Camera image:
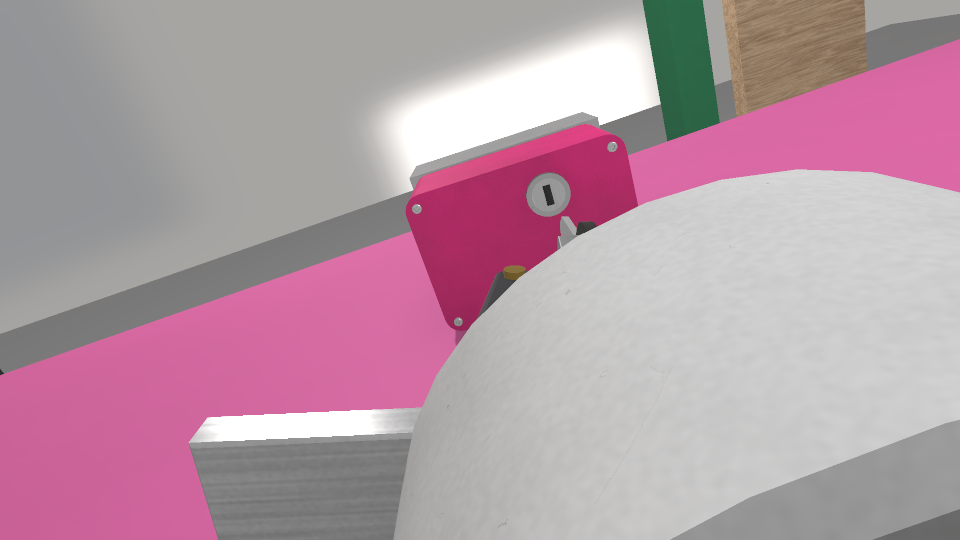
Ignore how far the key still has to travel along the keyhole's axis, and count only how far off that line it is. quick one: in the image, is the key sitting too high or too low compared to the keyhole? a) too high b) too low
b
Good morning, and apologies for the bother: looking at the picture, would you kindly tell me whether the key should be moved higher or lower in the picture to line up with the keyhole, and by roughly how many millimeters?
Higher, by 3.1 mm
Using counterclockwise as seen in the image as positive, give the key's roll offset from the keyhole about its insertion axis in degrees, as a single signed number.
-15
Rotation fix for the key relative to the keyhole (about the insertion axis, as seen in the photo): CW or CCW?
CCW
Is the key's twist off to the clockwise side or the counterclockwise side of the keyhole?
clockwise
